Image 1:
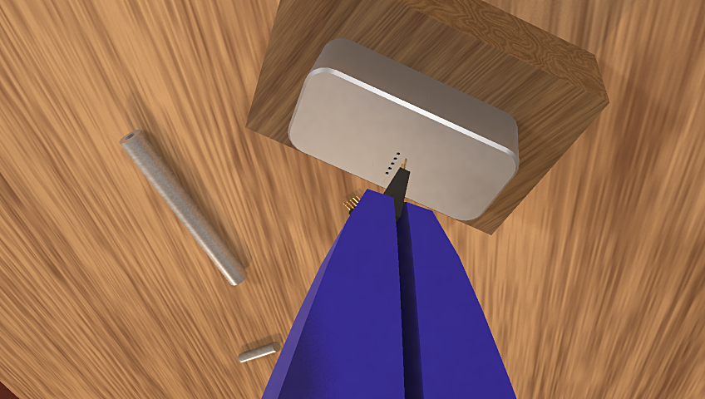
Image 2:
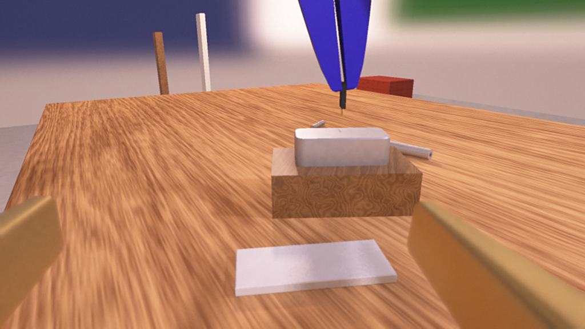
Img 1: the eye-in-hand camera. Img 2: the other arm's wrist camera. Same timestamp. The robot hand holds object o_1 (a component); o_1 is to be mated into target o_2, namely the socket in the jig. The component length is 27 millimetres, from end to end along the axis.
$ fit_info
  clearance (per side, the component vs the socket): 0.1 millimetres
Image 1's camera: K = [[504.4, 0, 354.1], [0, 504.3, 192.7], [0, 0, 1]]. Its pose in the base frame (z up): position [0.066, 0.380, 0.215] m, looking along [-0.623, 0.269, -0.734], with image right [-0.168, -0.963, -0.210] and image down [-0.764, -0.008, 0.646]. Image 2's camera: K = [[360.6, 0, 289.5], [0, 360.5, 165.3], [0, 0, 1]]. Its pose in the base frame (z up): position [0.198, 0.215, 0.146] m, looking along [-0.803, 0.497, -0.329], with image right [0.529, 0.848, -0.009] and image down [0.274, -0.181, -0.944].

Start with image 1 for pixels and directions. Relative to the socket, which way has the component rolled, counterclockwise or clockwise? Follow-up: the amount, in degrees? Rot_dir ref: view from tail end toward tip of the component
Clockwise, 1 deg
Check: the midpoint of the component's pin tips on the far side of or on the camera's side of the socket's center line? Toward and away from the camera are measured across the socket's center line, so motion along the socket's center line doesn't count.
Camera's side
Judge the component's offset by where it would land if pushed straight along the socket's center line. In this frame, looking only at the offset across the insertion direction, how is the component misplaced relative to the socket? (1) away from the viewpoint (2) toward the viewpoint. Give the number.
2
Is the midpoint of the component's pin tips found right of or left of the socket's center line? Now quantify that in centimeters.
Right, 0.27 cm
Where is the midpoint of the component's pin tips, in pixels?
(399, 170)
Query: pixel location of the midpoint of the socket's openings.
(392, 163)
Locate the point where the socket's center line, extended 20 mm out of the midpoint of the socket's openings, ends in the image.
(383, 200)
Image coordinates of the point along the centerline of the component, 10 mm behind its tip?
(394, 190)
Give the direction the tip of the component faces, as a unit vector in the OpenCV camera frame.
[0.21, -0.64, 0.73]
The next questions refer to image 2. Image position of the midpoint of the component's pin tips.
(342, 115)
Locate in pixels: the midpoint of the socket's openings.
(339, 131)
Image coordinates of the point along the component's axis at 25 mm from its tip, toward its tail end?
(343, 85)
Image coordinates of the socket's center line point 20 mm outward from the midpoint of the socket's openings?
(340, 108)
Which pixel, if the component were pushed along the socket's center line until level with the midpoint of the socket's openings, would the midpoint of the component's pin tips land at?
(341, 134)
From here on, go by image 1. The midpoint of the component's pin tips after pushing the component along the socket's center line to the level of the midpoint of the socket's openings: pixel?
(405, 142)
